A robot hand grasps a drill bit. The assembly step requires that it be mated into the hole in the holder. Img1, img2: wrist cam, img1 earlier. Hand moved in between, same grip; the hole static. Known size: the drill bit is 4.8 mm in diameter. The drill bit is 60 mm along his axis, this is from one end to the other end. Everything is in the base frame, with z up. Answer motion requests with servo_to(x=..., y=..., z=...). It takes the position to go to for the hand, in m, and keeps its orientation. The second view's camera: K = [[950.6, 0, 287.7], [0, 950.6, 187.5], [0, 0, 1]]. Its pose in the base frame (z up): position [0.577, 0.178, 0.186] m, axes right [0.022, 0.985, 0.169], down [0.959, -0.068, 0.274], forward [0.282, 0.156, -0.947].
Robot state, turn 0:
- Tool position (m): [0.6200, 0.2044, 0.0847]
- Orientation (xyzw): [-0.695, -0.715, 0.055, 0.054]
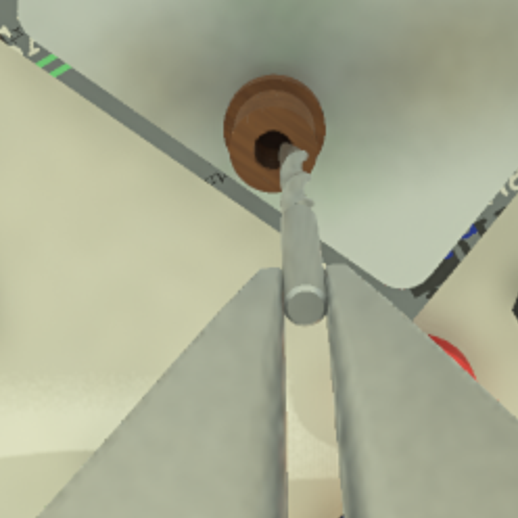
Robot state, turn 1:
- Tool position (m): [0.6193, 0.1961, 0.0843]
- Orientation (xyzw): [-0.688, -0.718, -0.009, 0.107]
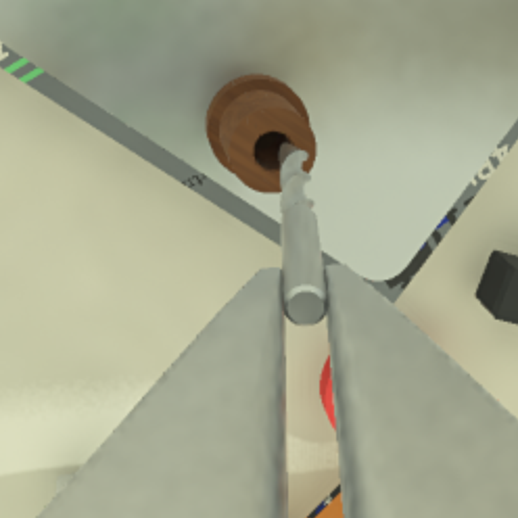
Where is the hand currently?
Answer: [0.6193, 0.1961, 0.0843]
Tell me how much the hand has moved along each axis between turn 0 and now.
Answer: [-0.0007, -0.0083, -0.0004]
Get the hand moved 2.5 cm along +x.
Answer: servo_to(x=0.6443, y=0.1961, z=0.0843)
